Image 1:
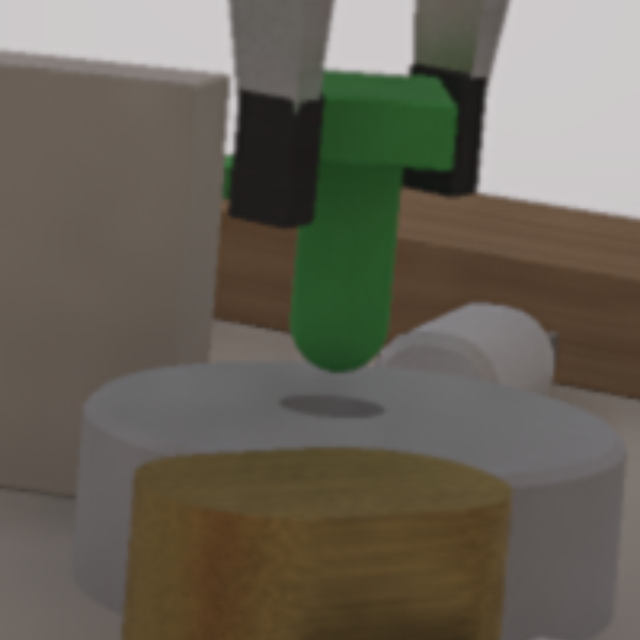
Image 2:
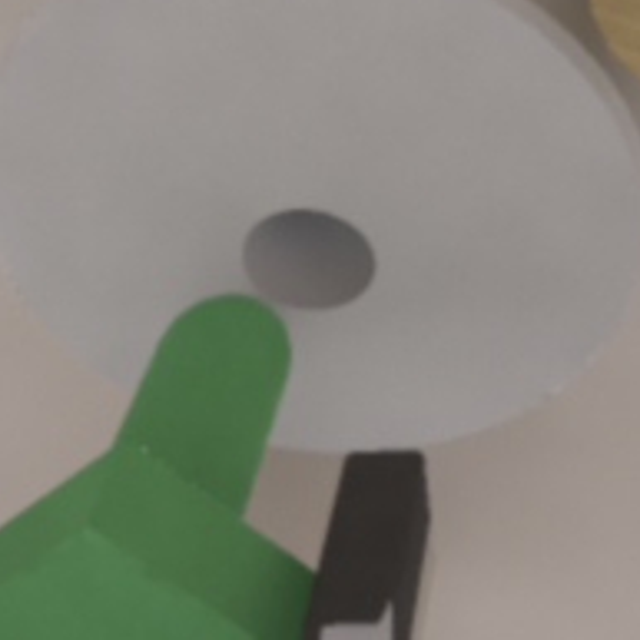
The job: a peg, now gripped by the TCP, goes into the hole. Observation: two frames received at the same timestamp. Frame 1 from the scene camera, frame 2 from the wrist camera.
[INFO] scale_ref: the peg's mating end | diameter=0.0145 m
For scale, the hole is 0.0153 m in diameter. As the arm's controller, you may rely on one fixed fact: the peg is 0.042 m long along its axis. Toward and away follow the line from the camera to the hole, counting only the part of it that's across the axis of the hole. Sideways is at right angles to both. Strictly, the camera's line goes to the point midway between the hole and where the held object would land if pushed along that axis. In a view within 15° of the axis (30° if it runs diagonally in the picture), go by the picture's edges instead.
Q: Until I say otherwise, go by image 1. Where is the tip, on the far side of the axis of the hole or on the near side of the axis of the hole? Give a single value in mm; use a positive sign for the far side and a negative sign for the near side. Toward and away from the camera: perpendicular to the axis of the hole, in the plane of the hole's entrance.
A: 9
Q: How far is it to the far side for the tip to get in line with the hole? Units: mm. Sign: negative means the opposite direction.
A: -9
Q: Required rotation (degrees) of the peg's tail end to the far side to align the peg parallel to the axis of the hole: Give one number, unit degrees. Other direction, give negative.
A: 2
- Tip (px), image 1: (335, 370)
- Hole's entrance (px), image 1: (332, 406)
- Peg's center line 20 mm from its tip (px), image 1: (347, 234)
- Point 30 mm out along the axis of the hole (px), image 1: (348, 196)
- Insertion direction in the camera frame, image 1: [-0.08, 1.00, 0.02]
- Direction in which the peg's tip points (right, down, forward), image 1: [-0.09, 0.99, 0.06]
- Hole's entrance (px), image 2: (309, 260)
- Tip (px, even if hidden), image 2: (241, 315)
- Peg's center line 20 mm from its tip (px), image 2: (184, 462)
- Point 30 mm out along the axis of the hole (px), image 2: (226, 490)
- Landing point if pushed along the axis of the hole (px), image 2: (250, 293)
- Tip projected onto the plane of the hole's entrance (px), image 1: (333, 394)
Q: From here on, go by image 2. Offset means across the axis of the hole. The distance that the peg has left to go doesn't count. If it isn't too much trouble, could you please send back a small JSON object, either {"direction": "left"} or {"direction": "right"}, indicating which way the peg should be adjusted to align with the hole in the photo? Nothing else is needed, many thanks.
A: {"direction": "right"}
